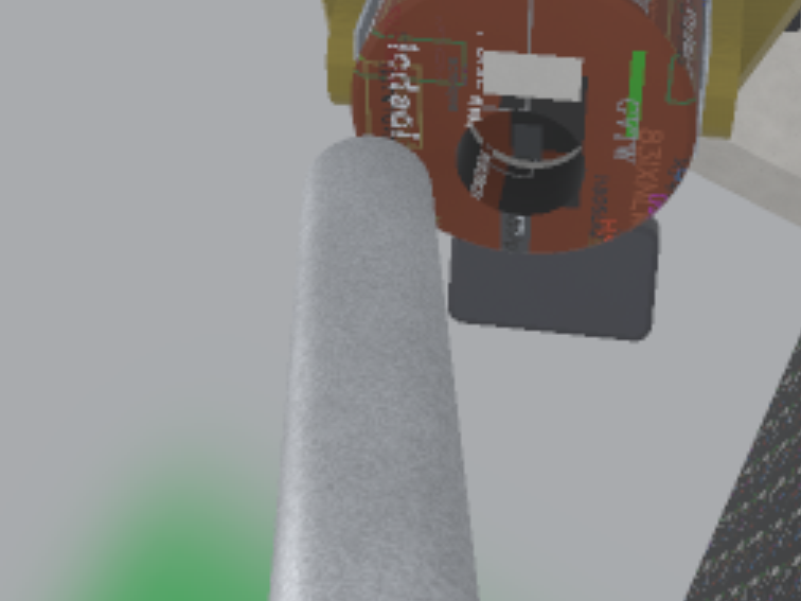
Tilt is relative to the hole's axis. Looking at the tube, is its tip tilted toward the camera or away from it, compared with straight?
away
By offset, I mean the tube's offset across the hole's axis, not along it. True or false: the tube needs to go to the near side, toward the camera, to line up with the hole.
True
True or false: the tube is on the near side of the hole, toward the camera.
False
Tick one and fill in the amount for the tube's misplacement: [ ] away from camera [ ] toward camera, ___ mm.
Away from camera, 5 mm
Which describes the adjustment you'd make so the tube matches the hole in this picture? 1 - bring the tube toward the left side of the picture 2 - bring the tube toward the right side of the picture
2
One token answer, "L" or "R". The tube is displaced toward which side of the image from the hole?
L
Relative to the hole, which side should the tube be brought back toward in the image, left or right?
Right
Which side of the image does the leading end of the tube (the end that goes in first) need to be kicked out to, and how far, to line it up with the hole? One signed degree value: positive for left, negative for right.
-9°
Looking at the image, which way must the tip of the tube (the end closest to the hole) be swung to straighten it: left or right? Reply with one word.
right
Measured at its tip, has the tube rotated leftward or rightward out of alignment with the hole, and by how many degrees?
Leftward, 9°
